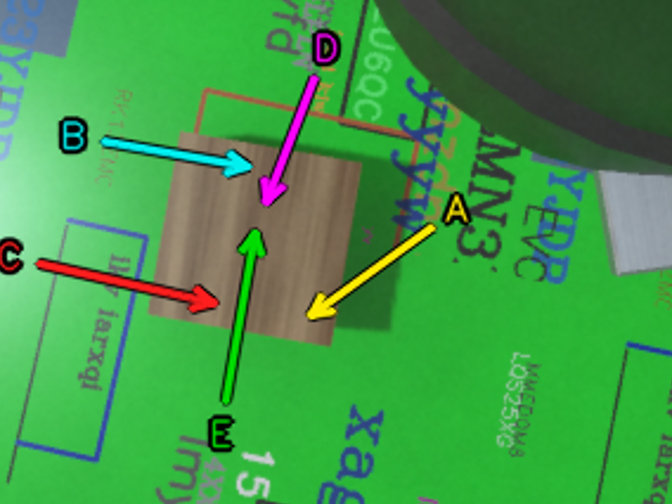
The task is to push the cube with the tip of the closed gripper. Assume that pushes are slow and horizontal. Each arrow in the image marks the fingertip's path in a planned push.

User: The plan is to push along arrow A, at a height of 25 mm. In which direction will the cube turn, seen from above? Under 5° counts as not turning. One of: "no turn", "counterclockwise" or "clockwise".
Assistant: clockwise
